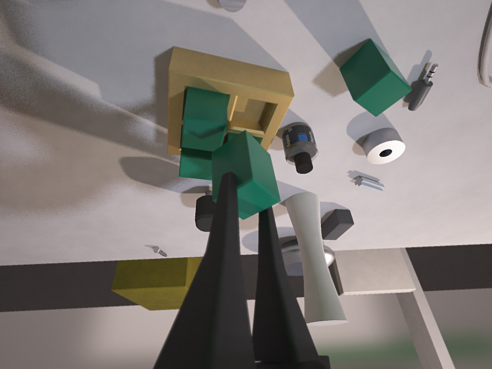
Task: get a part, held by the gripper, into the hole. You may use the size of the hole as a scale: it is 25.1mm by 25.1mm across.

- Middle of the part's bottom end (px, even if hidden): (241, 152)
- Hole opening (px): (251, 116)
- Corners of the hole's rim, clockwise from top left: (237, 97), (275, 105), (263, 132), (229, 127)
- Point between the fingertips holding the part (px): (248, 187)
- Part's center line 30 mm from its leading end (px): (246, 192)
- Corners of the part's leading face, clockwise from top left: (213, 151), (245, 130), (268, 153), (238, 171)
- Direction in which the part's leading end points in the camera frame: [-0.10, -0.76, 0.65]
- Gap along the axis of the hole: 37.0 mm
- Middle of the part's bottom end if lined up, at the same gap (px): (255, 157)
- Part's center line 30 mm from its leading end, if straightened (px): (243, 196)
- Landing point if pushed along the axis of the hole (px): (239, 110)
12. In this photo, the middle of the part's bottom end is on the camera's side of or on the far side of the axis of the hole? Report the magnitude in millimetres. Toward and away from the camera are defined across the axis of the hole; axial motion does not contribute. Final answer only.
Camera's side, 5.6 mm
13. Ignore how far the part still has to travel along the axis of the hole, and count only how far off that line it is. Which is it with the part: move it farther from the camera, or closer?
Move it farther from the camera, 5.6 mm.
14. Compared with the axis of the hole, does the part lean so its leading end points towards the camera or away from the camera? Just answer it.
Away
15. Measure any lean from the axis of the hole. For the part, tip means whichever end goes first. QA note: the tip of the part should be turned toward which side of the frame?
Right
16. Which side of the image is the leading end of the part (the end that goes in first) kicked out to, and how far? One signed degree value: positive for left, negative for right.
3°
